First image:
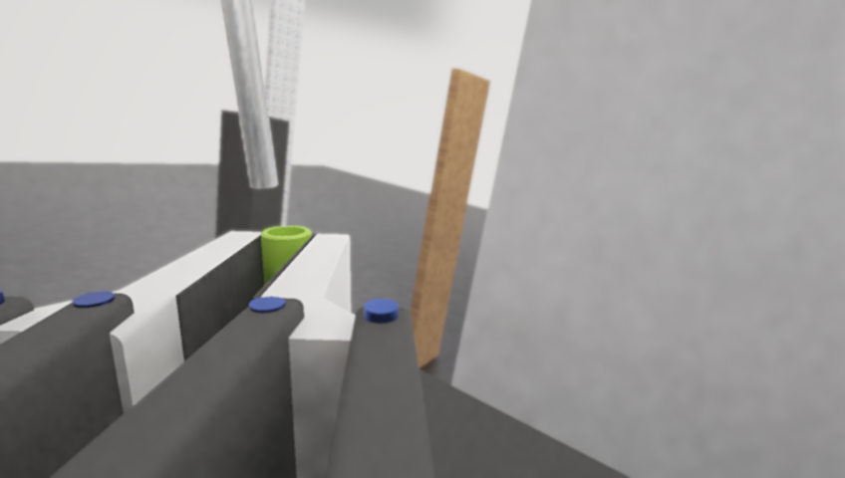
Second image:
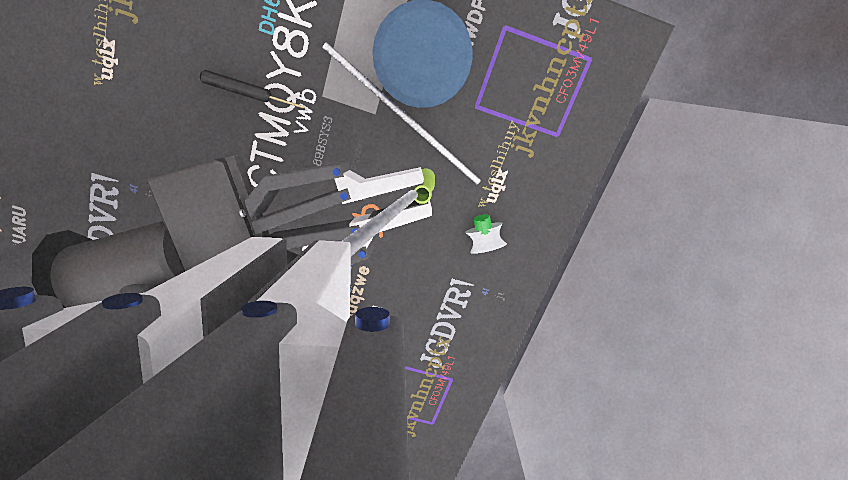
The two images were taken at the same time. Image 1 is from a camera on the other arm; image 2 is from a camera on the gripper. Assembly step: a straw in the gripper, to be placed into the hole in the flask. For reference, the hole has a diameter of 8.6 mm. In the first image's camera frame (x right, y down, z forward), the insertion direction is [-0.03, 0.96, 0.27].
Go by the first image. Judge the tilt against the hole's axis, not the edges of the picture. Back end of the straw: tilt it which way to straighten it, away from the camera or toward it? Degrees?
Away from the camera, 5.5°

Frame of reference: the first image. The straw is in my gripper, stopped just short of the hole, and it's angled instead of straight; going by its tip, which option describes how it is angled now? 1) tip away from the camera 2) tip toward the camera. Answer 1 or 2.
1

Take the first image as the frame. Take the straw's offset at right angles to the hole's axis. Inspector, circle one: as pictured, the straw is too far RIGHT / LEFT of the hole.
Left

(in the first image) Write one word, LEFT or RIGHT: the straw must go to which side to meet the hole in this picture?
RIGHT

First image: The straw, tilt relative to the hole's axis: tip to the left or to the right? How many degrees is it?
right, 4.1 degrees

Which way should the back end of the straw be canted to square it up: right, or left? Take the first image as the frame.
It should be canted right.

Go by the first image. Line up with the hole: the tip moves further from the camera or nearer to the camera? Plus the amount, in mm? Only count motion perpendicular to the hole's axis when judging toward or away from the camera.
further, 3.2 mm

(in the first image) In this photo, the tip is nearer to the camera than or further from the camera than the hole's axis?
nearer
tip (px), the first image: (264, 185)
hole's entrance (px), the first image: (286, 231)
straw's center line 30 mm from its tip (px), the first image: (241, 32)
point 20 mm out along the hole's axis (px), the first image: (281, 143)
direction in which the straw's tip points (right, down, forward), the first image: [0.01, 0.93, 0.38]
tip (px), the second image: (412, 194)
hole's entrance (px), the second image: (422, 194)
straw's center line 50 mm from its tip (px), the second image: (394, 209)
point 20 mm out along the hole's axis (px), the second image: (420, 199)
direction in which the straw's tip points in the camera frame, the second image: [0.15, -0.24, 0.96]
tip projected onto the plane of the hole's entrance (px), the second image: (413, 191)
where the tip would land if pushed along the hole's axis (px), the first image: (267, 235)

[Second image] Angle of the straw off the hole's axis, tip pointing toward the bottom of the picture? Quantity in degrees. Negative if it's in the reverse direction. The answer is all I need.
0.4
